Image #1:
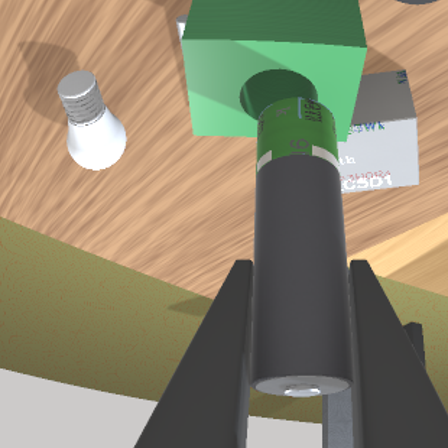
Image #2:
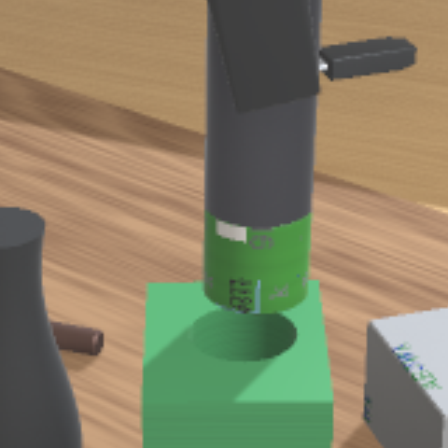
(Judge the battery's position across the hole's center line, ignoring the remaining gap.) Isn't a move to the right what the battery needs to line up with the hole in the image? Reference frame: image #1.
No
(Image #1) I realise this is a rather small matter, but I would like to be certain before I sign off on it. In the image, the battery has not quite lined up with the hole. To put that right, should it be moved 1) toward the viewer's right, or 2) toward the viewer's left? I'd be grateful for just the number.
2
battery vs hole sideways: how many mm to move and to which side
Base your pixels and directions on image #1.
4.9 mm, left
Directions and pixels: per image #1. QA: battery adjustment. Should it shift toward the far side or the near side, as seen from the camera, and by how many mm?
Near side, 2.8 mm
